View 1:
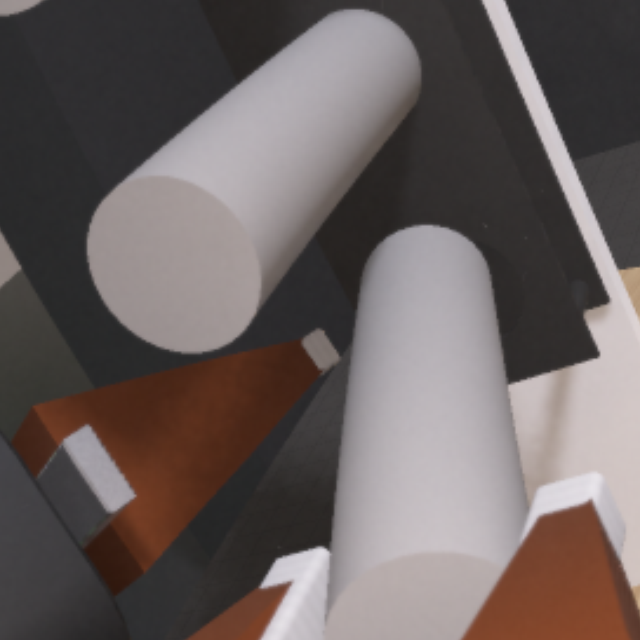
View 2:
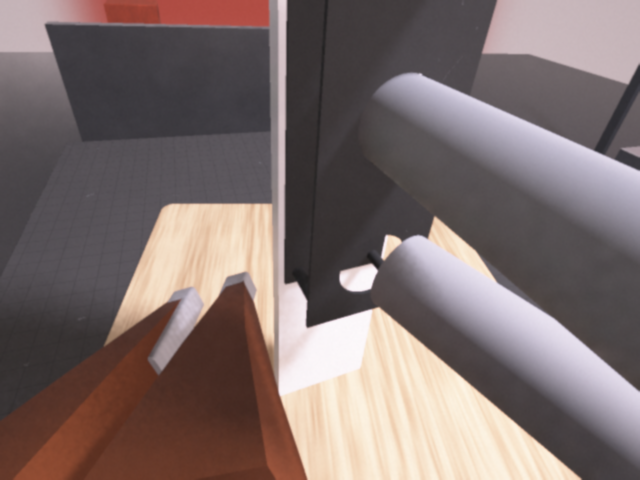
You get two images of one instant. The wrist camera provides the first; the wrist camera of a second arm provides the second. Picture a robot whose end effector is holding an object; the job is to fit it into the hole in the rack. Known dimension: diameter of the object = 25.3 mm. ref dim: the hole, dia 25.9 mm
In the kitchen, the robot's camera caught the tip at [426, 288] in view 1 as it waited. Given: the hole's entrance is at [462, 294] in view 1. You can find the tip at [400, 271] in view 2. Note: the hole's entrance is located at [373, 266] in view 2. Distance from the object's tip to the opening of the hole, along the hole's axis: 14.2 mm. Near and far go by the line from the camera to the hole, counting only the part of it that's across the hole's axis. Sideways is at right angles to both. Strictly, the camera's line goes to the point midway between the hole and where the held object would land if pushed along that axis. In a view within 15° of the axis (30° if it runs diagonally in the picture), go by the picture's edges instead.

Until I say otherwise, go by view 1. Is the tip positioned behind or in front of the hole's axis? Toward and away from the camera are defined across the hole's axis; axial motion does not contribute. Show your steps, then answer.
View 1: tip at [426, 288], hole at [462, 294]
View 2: tip at [400, 271], hole at [373, 266]
Let g be the gap along the axis, d the offset away from view 1's camera, and s the offset to the right in view 1
s ≈ -7.1 mm
In view 1 it looks 1.6 mm out along the axis: 0.5 g + 0.86 d + 0.03 s = 1.6
In view 2 it looks 6.3 mm out along the axis: 0.78 g + 0.07 d + 0.62 s = 6.3
Solving: g = 14.3 mm, d = -6.2 mm
Answer: In front

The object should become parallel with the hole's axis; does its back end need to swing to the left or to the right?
Left

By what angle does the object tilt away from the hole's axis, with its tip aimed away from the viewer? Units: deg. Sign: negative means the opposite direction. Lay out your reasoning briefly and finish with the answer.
Tip at [426, 288]
50 mm back along its center line: [427, 407]
If it were straight, that would be at [354, 436]
The difference has a component of 50.5 px toward the viewer
At about 5.18 px/mm, that's 50.5 / 5.18 = 9.7 mm
Its back end leans asin(9.7 / 50) = 11° that way, so its tip points away from the viewer
Answer: 11

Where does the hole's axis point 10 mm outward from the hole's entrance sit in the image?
[452, 318]

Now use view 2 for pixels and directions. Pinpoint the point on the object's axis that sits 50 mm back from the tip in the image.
[565, 392]

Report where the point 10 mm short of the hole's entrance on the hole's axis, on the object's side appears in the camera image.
[388, 285]

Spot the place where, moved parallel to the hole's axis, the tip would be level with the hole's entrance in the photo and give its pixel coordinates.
[377, 244]

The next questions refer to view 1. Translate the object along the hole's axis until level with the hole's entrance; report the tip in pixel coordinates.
[442, 256]
